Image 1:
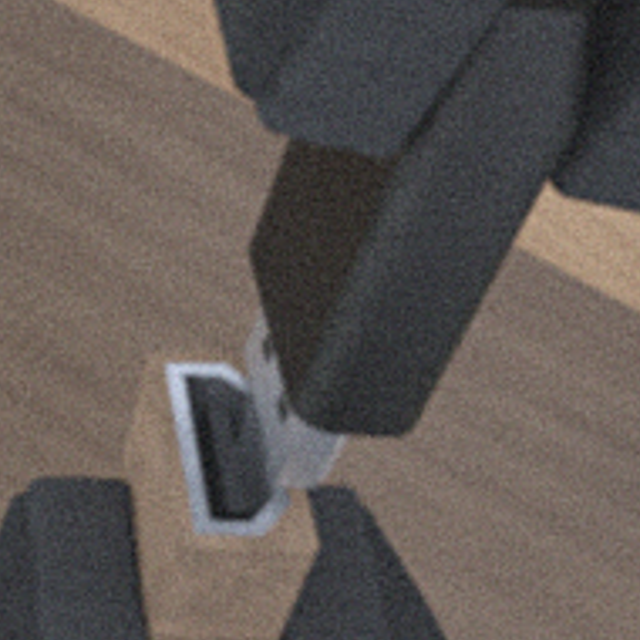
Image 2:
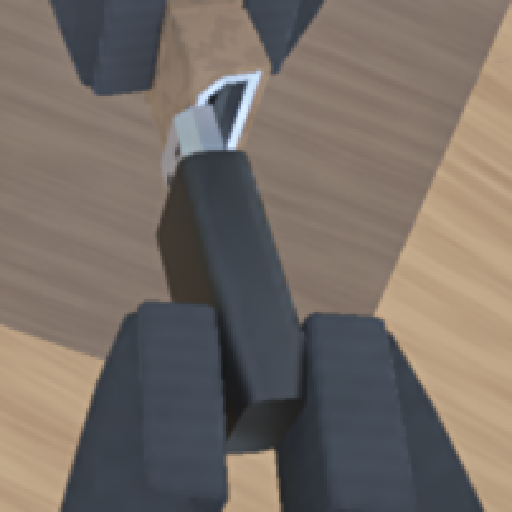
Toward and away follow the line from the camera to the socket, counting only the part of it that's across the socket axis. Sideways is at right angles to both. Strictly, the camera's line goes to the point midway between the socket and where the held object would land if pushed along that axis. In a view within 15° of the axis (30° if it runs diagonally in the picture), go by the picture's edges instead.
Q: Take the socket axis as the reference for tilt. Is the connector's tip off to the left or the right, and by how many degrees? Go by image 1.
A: The left, 3°

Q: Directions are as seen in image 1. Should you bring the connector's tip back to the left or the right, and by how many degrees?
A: The right, 3°

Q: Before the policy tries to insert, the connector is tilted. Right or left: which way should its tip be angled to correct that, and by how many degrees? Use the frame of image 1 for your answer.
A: Right, 3 degrees

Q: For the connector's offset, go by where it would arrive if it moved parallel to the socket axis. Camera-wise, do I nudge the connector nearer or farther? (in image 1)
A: nearer

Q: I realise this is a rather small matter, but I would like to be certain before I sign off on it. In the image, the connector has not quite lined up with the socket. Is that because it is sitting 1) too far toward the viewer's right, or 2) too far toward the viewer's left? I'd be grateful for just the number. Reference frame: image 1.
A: 1

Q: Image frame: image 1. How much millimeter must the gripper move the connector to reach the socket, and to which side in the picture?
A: 3 mm to the left

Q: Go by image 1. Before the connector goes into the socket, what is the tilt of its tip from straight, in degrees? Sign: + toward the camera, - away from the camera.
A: +3°

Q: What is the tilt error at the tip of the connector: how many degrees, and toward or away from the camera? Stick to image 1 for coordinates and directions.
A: 3° toward the camera

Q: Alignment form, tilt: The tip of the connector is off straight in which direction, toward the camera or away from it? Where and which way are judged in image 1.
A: The tip is off straight by 3° toward the camera.
